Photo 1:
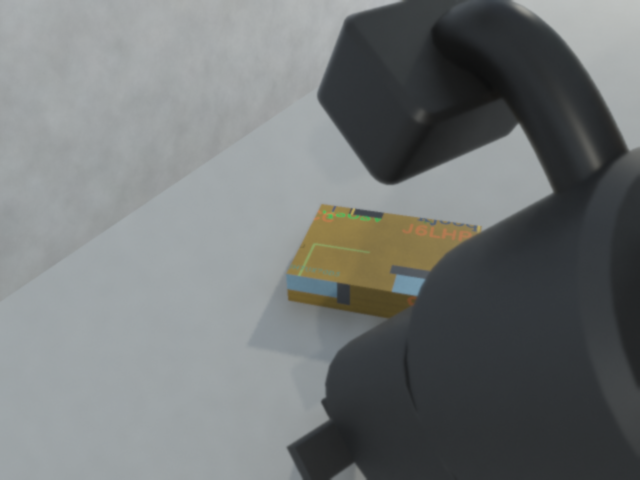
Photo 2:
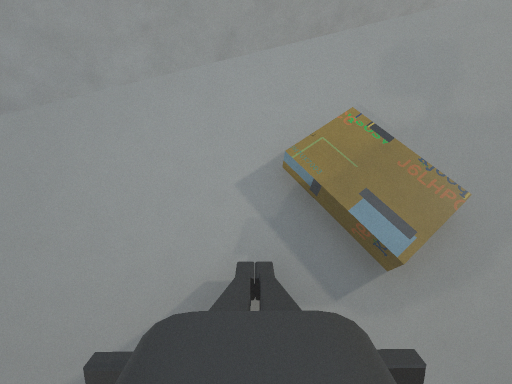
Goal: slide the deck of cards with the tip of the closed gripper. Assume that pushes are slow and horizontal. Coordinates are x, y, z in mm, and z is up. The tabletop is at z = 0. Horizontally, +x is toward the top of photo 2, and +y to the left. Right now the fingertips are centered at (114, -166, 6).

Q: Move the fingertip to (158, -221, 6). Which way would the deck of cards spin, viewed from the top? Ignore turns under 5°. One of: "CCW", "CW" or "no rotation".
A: no rotation

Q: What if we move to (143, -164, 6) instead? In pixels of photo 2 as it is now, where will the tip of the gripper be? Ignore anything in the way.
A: (250, 217)

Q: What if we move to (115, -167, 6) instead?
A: (257, 269)

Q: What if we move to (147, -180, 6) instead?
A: (278, 211)

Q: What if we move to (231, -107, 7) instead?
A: (172, 103)

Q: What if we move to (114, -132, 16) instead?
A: (182, 267)
